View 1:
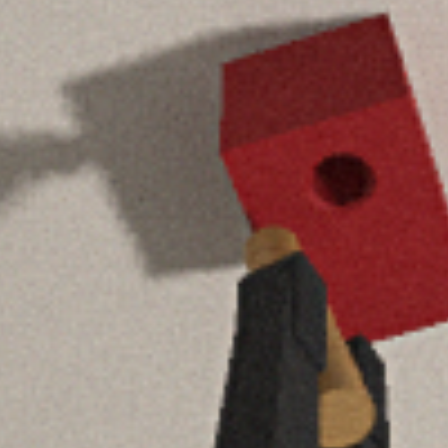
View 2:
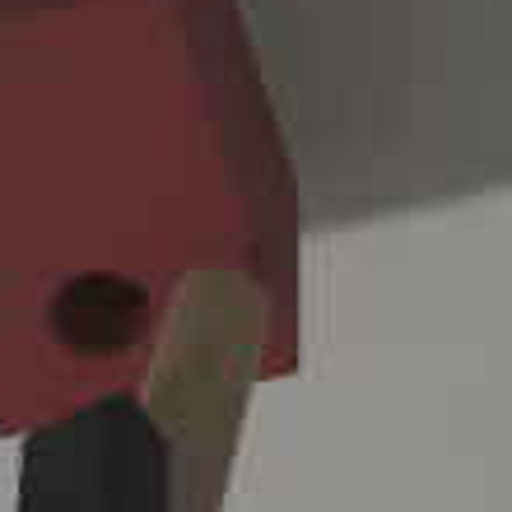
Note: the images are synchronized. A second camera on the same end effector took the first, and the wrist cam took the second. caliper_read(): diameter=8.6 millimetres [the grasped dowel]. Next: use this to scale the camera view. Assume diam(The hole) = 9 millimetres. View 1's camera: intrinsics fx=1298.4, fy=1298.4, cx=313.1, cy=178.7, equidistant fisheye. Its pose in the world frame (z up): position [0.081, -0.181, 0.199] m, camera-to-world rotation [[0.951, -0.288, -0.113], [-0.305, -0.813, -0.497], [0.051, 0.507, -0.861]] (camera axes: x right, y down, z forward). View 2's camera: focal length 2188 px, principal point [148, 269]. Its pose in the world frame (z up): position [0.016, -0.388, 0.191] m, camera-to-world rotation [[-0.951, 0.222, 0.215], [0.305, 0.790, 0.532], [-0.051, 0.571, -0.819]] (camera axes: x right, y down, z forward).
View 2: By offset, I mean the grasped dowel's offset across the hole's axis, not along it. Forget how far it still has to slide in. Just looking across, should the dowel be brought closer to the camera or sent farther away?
farther away

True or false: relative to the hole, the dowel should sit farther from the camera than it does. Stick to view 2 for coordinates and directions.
True

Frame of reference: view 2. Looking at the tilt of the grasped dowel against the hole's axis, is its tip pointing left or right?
Right

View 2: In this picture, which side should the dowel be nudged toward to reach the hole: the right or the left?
It should be nudged toward the left.

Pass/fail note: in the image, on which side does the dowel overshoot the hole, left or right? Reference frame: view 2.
Right

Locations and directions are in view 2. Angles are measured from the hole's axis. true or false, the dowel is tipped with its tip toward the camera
true

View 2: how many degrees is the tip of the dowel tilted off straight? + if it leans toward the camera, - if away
+7°
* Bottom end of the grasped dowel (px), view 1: [271, 252]
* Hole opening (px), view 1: [340, 182]
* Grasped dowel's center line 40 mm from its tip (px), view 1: [331, 397]
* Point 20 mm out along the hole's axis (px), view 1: [350, 256]
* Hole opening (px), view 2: [104, 317]
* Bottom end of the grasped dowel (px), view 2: [221, 305]
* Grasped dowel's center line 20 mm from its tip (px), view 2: [174, 473]
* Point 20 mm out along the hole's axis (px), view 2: [87, 459]
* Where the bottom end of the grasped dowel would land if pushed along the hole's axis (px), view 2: [223, 254]
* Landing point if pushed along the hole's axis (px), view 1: [270, 225]

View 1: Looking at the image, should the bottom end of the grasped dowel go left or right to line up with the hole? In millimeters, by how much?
Right, 11 mm

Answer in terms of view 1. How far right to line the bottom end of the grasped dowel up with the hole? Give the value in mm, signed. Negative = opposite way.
+11
